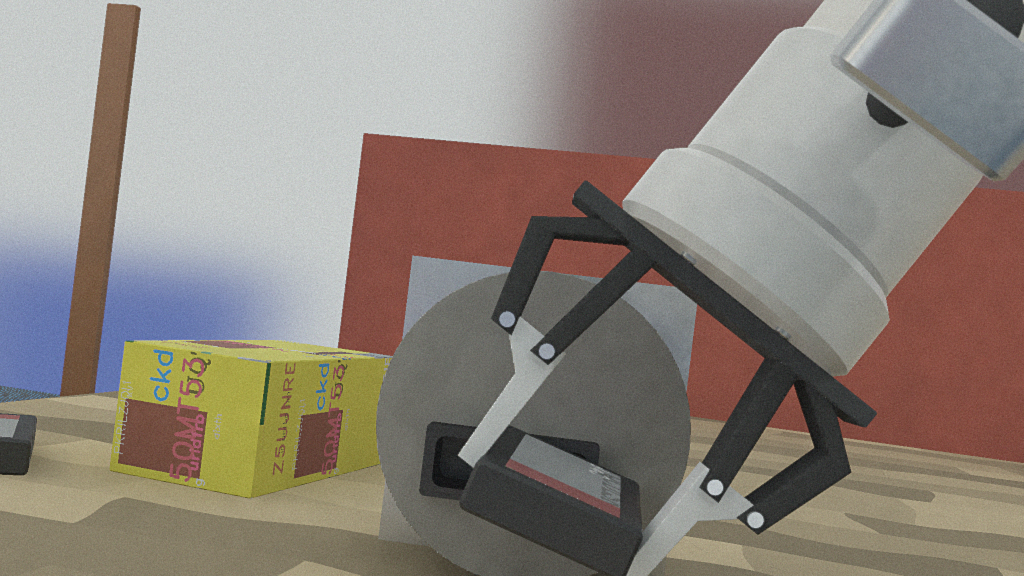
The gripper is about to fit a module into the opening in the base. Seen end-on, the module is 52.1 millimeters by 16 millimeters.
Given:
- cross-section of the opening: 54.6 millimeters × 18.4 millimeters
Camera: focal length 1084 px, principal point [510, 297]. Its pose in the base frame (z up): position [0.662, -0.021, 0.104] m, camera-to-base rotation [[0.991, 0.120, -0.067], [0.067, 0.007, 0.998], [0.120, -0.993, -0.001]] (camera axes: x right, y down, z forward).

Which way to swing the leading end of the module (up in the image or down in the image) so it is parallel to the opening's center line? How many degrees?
down, 1.3 degrees
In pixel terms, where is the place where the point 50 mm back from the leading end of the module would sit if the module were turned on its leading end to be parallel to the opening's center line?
[562, 498]
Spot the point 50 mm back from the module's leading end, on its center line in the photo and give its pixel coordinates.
[555, 502]
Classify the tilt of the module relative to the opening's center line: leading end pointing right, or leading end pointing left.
right
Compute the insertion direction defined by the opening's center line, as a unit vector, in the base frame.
[0.00, 1.00, 0.00]
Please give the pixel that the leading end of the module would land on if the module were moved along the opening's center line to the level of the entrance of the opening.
[564, 472]
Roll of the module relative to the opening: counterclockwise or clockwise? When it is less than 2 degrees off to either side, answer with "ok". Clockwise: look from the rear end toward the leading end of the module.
clockwise
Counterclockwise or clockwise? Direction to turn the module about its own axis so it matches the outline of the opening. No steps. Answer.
counterclockwise
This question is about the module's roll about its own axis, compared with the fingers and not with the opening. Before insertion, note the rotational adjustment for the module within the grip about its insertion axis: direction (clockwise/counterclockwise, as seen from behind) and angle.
Clockwise, 15.4°
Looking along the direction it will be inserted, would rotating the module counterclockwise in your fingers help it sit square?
No
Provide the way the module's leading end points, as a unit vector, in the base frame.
[0.04, 1.00, 0.03]
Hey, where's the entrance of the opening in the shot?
[509, 470]
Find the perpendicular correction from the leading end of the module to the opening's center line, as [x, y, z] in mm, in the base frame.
[-19.9, 0.0, -1.6]
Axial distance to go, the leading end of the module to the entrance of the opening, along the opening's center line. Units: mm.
Unclear from nearly end-on: probably 0 to 11 mm. A side view would help.
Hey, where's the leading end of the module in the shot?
[564, 473]
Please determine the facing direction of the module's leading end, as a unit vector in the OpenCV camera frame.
[0.11, -0.02, 0.99]
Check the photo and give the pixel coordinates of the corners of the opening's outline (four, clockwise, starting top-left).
[436, 434], [588, 454], [581, 505], [430, 485]
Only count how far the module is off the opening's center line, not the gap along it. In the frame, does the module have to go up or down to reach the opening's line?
It has to go up in the frame.
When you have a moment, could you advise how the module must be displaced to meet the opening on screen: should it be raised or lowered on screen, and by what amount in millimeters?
Raised, 0.8 mm
